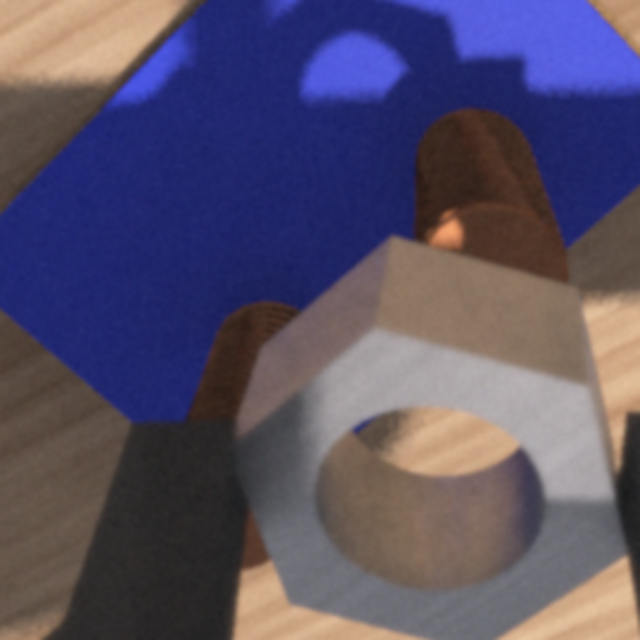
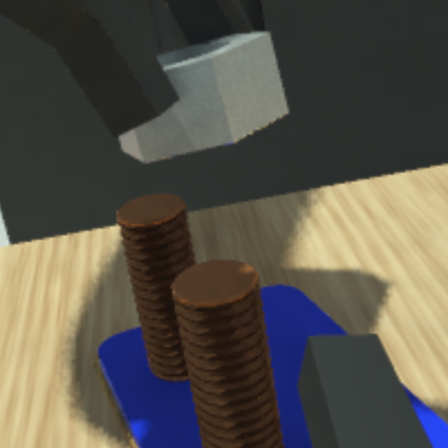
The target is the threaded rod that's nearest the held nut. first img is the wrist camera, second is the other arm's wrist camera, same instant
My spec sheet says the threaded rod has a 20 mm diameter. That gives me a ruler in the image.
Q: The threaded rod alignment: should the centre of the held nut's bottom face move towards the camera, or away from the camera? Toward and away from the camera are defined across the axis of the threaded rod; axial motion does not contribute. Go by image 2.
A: towards
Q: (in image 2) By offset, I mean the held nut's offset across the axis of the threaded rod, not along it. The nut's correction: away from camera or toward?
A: Toward the camera.
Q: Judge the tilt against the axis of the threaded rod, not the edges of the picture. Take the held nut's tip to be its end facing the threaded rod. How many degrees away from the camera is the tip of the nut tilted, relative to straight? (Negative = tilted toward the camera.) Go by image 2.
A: -7.2°
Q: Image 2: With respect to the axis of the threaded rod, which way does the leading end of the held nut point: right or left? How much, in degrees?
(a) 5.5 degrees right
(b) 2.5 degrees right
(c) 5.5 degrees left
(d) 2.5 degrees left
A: a
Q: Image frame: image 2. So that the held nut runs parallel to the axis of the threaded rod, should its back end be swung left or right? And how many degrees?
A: 5.5 degrees right
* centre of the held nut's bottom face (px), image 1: (439, 393)
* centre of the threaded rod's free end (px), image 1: (491, 277)
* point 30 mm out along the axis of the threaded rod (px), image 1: (508, 382)
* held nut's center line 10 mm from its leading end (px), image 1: (433, 454)
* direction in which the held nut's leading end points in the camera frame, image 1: [0.08, -0.46, 0.89]
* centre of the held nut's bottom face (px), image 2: (202, 133)
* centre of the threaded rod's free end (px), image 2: (213, 279)
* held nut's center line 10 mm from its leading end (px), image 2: (190, 88)
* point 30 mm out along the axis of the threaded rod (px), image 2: (192, 154)
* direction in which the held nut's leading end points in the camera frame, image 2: [0.29, 0.92, 0.26]
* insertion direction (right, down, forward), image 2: [0.21, 0.89, 0.39]
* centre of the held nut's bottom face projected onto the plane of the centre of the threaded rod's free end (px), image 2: (224, 263)
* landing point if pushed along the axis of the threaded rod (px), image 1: (434, 280)
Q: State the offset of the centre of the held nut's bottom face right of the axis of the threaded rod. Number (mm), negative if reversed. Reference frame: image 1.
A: -7.2
